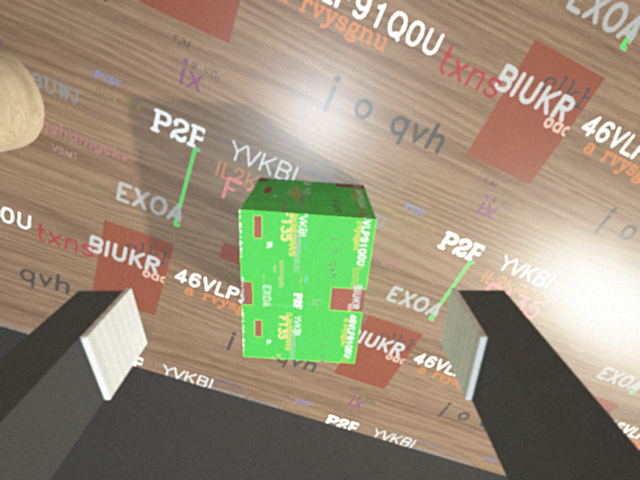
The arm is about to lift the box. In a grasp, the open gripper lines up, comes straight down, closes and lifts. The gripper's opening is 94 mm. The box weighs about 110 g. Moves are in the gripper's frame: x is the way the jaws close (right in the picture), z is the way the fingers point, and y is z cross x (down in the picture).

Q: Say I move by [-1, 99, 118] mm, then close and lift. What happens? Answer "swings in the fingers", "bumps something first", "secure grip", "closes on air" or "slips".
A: secure grip
